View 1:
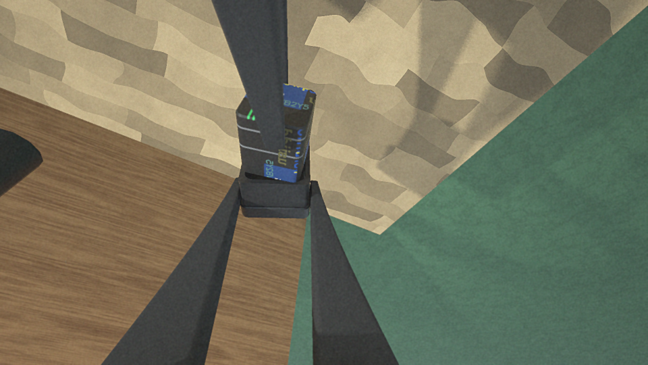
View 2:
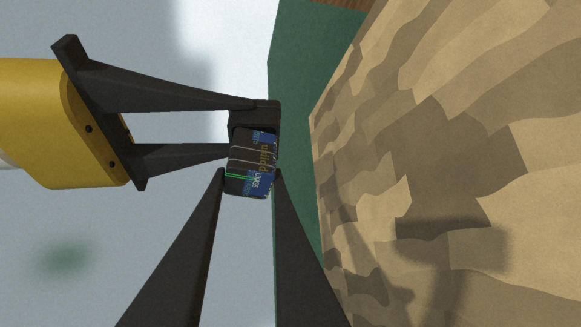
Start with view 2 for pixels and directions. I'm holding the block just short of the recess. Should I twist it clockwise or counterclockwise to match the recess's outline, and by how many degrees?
Counterclockwise, 11.2 degrees.

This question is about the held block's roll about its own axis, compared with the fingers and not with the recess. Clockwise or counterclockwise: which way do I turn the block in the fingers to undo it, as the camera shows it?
counterclockwise

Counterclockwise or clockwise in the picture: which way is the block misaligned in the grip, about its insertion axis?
clockwise

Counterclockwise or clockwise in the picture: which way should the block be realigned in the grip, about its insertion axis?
counterclockwise

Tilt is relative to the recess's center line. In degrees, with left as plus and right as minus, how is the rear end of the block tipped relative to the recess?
+3.0°

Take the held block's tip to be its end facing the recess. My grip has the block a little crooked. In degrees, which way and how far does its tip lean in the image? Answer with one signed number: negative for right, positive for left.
-3.0°

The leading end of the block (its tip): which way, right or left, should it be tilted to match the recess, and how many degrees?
Left, 3.0°

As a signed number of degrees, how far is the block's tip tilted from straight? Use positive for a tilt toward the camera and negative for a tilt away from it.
+2.8°

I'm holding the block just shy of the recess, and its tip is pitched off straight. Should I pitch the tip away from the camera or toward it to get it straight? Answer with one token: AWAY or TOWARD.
AWAY
